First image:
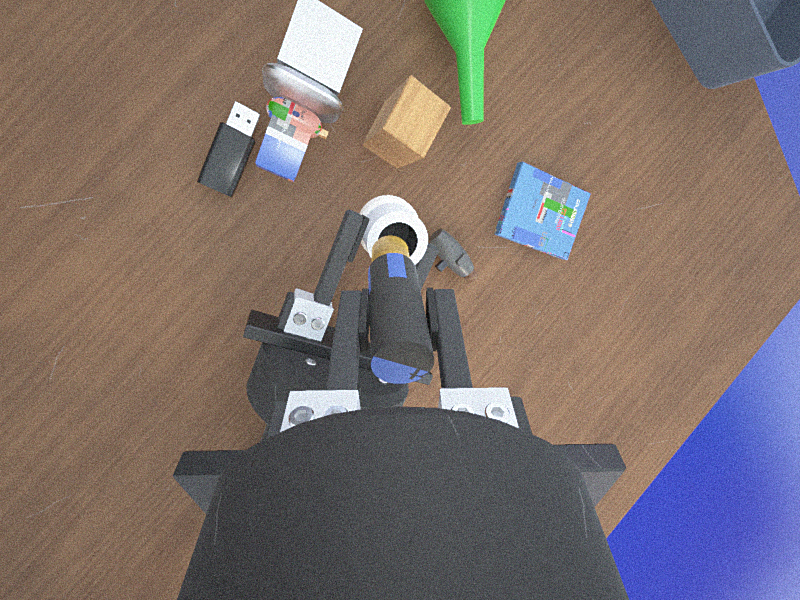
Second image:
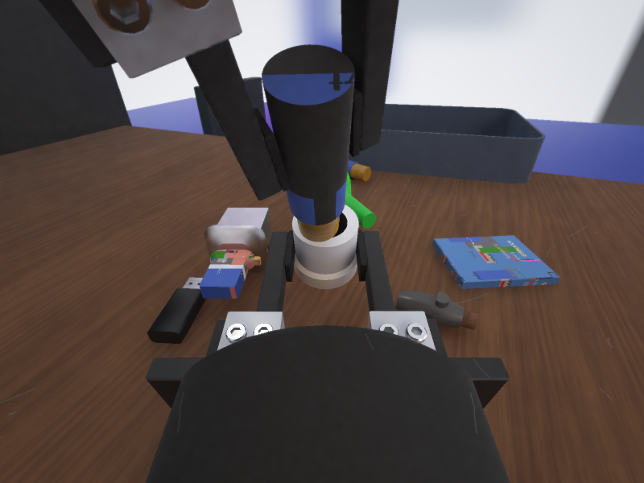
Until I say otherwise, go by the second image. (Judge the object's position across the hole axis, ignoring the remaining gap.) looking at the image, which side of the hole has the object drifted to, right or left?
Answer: left
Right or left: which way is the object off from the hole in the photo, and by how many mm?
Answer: Left, 2.6 mm
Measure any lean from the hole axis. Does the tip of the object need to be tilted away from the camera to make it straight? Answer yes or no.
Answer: no
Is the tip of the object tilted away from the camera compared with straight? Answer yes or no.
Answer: yes
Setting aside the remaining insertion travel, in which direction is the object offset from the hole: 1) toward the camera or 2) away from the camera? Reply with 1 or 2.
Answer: 1
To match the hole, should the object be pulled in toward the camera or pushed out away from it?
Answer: Pushed out
